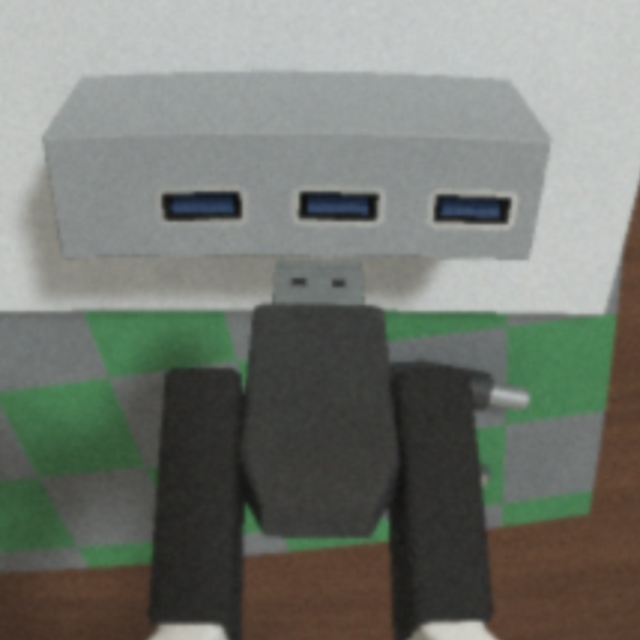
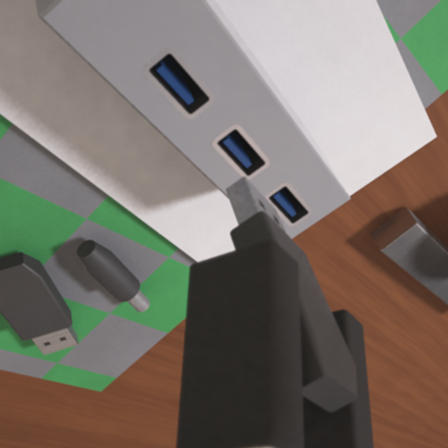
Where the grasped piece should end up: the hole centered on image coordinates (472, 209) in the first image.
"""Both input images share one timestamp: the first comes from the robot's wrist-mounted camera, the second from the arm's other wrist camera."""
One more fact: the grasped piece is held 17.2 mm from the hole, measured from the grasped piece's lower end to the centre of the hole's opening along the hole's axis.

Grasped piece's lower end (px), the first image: (318, 272)
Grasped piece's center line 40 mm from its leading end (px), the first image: (318, 494)
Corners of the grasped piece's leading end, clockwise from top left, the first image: (275, 258), (361, 260), (359, 286), (275, 284)
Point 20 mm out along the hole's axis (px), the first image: (499, 278)
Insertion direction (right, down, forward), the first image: [0.00, -0.65, 0.76]
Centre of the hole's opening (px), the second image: (289, 205)
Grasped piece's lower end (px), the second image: (251, 199)
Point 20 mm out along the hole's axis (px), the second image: (319, 263)
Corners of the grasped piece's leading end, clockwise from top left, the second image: (224, 188), (244, 174), (276, 209), (258, 221)
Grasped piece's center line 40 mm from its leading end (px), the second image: (320, 372)
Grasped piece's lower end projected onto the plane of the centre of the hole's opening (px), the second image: (227, 146)
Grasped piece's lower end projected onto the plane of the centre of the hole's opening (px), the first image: (314, 213)
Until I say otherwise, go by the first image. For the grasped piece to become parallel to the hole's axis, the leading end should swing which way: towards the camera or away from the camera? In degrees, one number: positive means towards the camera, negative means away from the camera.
-1
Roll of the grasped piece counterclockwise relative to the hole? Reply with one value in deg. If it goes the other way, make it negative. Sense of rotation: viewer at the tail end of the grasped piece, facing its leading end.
0
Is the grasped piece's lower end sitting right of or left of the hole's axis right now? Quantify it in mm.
Left, 24.7 mm
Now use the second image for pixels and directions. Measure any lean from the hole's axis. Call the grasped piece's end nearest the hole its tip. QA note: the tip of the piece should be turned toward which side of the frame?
Left
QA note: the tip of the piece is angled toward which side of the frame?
Right
